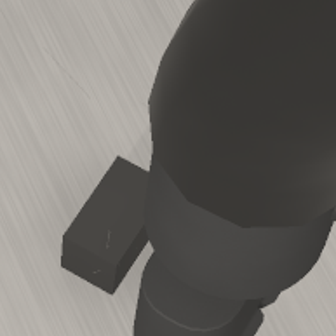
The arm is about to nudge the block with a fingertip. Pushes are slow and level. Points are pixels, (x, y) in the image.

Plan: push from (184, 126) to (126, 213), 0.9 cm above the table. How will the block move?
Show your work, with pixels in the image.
In the image, it goes mostly down.
The center of mass is at (115, 225). Projected to the push's height, it's at (114, 231).
The push's line passes through the center of mass.
Pushing down, through the center of mass, slides it with almost no turn.
Answer: It slides along with almost no turn.
